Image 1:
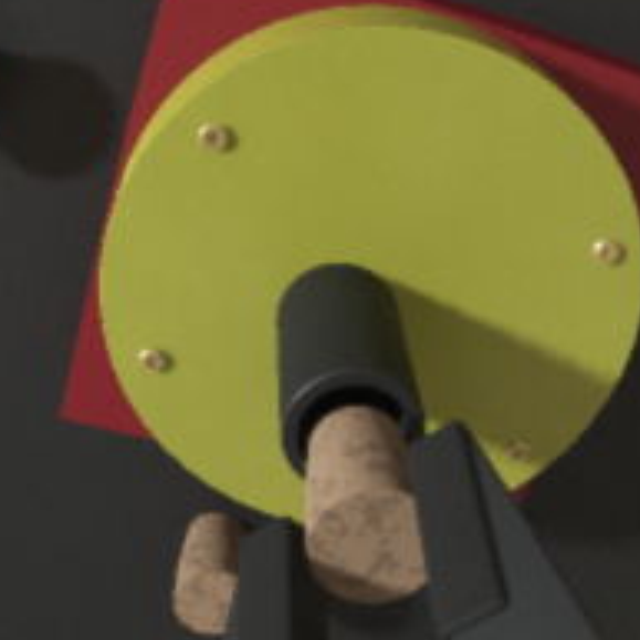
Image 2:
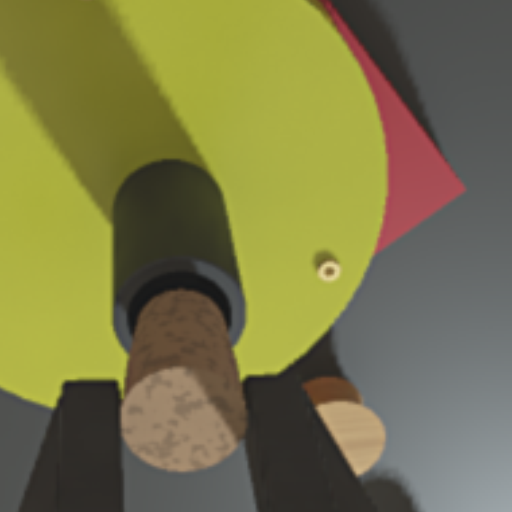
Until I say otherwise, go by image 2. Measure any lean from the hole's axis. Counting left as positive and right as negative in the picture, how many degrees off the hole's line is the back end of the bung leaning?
2°
